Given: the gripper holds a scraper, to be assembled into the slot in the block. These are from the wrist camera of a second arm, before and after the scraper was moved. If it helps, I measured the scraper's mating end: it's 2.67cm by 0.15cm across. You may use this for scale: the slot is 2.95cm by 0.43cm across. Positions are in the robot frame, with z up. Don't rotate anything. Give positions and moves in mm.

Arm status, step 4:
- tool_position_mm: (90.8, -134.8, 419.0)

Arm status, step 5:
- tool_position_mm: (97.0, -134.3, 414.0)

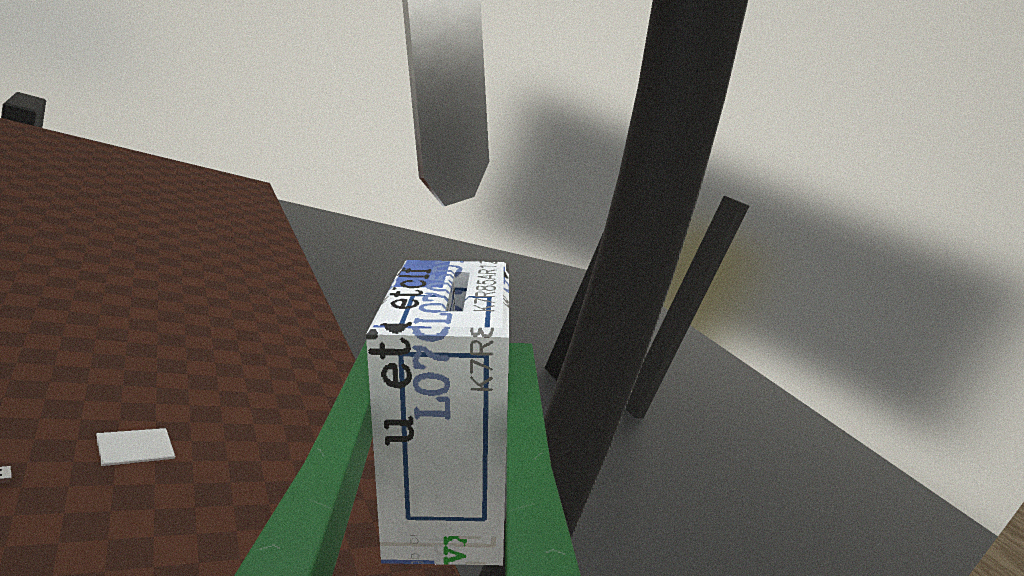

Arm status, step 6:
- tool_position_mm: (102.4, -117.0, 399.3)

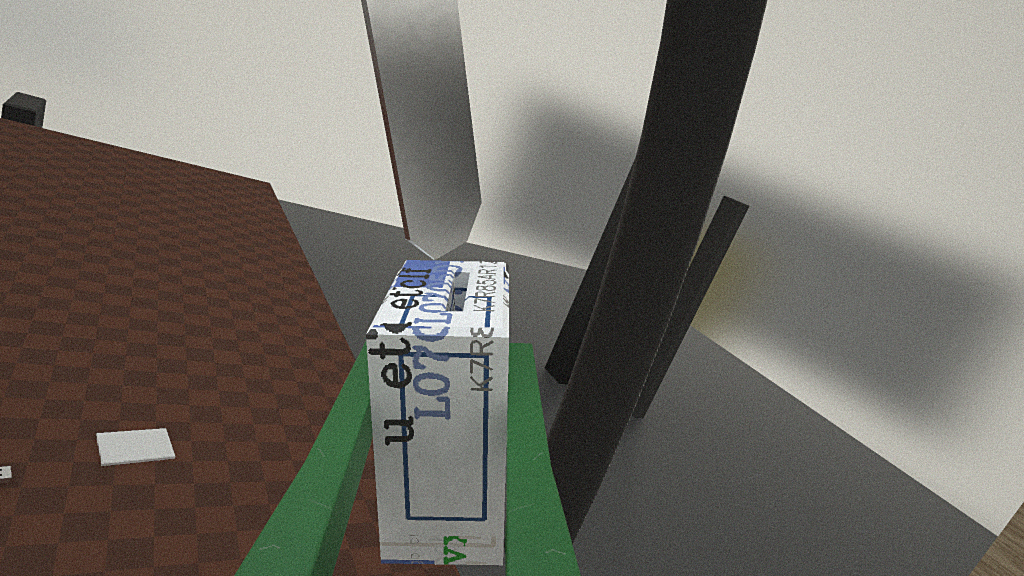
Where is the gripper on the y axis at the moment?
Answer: -117.0 mm
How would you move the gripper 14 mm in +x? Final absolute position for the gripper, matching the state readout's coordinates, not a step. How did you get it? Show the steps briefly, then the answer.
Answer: Now at (102.4, -117.0, 399.3)
Move by (14.0, 0.0, 0.0)
x: 102.4 + 14.0 = 116.4
y: -117.0 + 0.0 = -117.0
z: 399.3 + 0.0 = 399.3
Final answer: (116.4, -117.0, 399.3)
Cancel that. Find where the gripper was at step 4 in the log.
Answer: (90.8, -134.8, 419.0)
